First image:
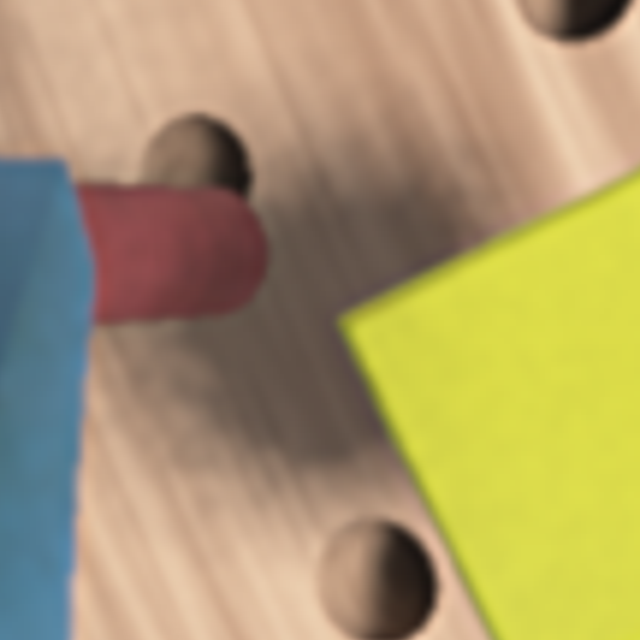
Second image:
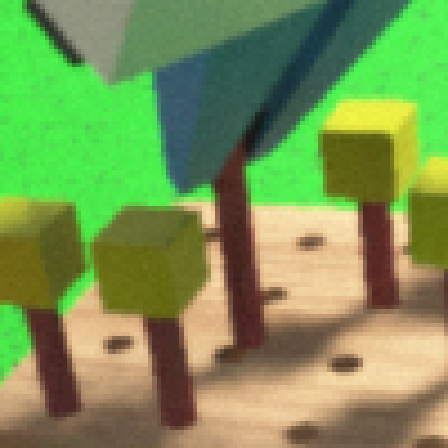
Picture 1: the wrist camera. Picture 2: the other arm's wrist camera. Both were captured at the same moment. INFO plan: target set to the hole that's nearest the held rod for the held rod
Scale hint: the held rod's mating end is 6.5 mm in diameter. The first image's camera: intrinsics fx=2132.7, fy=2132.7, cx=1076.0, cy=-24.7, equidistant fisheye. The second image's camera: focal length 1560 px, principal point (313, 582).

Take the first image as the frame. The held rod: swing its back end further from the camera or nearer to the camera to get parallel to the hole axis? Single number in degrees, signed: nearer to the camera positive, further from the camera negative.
1
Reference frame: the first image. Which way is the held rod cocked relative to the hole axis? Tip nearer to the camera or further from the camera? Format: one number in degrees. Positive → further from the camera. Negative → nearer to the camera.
-1
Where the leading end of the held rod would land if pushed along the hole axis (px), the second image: (252, 355)
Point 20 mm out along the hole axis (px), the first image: (16, 142)
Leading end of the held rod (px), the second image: (250, 342)
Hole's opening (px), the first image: (195, 177)
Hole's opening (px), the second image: (228, 354)
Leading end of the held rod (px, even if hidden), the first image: (215, 252)
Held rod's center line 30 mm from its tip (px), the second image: (230, 192)
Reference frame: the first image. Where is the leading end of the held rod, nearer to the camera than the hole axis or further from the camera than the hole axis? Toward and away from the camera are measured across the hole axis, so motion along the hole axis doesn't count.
Nearer
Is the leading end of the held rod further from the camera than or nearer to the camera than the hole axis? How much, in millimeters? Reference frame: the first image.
Nearer, 2.8 mm
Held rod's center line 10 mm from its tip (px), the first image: (127, 253)
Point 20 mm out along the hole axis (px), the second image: (213, 255)
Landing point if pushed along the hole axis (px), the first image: (234, 254)
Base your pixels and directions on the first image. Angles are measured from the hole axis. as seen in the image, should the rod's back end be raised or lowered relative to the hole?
it should be raised.
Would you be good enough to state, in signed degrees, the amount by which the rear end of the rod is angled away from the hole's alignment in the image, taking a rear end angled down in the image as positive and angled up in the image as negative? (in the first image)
+3°
